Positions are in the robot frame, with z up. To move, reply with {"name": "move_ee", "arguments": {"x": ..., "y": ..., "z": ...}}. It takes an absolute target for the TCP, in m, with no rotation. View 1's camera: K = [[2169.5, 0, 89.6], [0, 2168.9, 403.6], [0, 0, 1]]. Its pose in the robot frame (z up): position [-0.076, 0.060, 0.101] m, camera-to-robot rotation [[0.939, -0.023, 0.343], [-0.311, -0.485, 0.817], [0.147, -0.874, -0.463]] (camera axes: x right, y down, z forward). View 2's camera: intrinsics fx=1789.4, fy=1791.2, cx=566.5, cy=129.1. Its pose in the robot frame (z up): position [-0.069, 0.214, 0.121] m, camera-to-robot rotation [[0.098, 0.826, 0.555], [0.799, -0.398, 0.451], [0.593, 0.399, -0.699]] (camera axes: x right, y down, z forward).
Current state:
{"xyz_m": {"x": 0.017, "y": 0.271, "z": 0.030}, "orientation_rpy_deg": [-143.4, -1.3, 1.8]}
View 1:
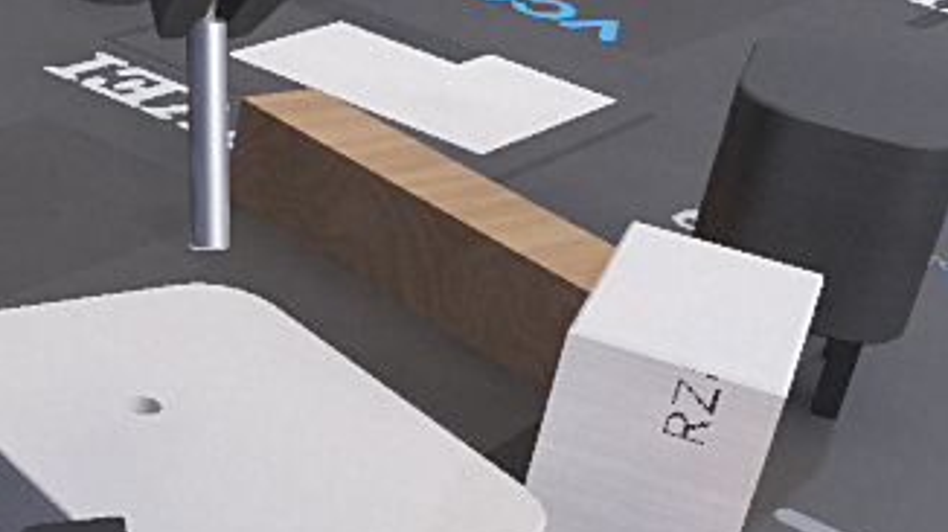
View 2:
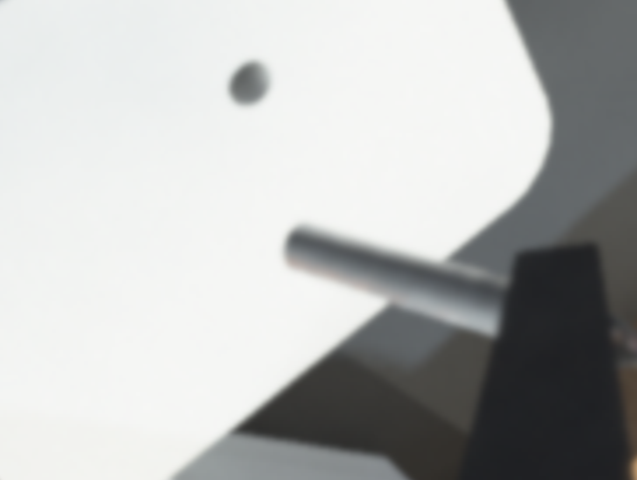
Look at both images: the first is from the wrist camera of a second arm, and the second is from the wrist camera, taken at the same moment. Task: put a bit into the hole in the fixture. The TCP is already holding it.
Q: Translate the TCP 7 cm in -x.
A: {"name": "move_ee", "arguments": {"x": -0.053, "y": 0.271, "z": 0.030}}
